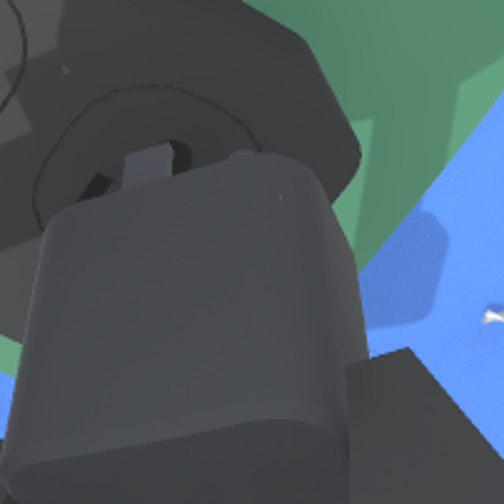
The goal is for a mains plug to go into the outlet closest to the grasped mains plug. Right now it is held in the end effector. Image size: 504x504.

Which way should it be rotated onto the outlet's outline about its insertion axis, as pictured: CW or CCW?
CCW

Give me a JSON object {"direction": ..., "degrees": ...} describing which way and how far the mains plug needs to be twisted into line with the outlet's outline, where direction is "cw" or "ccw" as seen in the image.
{"direction": "ccw", "degrees": 33}

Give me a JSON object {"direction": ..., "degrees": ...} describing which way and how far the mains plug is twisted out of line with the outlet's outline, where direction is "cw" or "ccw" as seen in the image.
{"direction": "cw", "degrees": 33}

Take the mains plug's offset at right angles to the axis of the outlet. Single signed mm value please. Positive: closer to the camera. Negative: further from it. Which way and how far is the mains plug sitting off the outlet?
4.6

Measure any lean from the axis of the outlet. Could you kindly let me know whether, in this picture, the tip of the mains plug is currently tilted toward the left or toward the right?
The tip is tilted toward the right.

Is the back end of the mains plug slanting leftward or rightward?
It slants leftward.

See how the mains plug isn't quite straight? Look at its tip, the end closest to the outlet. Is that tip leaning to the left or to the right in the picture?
Right

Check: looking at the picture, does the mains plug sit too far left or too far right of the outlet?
Too far right

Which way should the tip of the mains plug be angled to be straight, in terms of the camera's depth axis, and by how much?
Away from the camera, 9°

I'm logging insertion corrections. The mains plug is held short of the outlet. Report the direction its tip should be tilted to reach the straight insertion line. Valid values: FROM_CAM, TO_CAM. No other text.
FROM_CAM

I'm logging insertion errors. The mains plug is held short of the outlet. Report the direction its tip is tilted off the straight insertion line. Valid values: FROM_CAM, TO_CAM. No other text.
TO_CAM
